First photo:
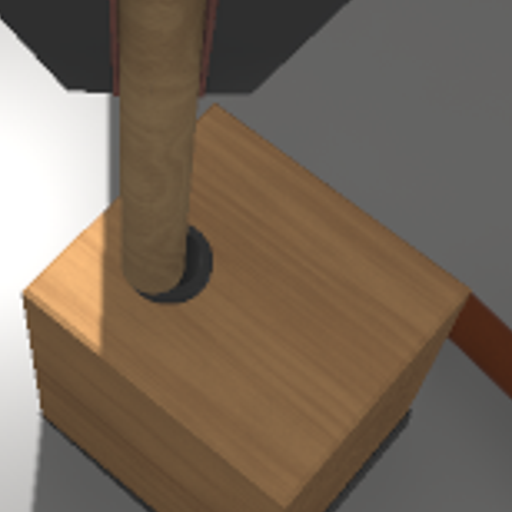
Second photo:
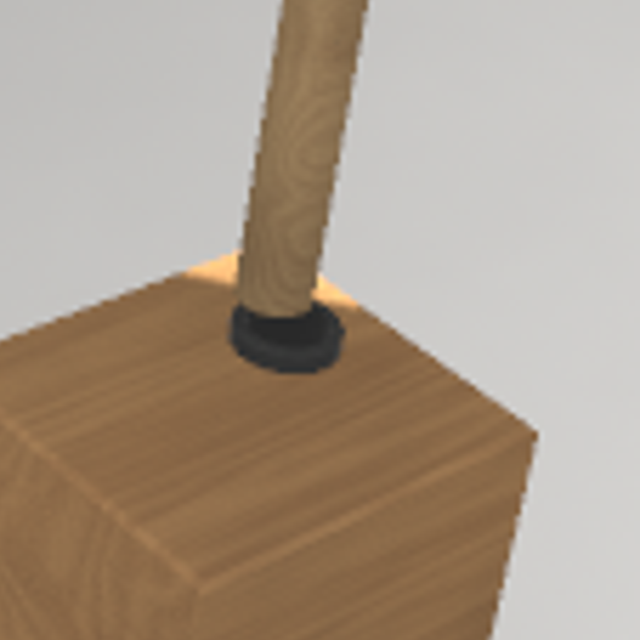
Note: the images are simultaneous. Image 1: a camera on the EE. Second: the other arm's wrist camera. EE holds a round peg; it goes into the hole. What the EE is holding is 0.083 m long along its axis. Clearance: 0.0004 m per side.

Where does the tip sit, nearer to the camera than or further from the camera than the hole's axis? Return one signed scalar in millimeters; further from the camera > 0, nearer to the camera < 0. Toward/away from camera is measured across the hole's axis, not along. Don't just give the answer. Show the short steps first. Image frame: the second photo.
The second photo: tip at (273, 293), hole at (288, 322)
The first photo: tip at (152, 265), hole at (169, 257)
Let g be the gap along the axis, d the offset away from the second photo's camera, and s the offset to the right in the second photo
s ≈ -2.4 mm
In the second photo it looks 3.1 mm out along the axis: 0.84 g + 0.55 d = 3.1
In the first photo it looks -2.5 mm across the axis (right is positive): -1.0 d - 0.07 s = -2.5
Solving: g = 1.9 mm, d = 2.7 mm
=> 2.7
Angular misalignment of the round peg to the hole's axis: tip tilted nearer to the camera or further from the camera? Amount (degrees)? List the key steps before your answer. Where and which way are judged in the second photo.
If it were straight, the round peg would be seen about 57° from end-on
It's seen about 57° from end-on
Its rear end leans 57 - 57 = 0°
=> 0°
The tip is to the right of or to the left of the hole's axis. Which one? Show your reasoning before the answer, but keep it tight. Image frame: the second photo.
Tip at (273, 293), hole at (288, 322)
Gap along the axis ≈ 2.0 mm
Pushed straight in, it lands at (271, 307)
Its miss has a component of 19.5 px to the left
Scale that way ≈ 8.01 px/mm
Offset = 19.5 / 8.01 = 2.4 mm
=> Left
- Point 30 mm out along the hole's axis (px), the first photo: (174, 162)
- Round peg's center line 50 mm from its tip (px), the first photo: (158, 90)
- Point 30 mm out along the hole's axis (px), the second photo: (325, 114)
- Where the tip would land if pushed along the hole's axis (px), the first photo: (152, 270)
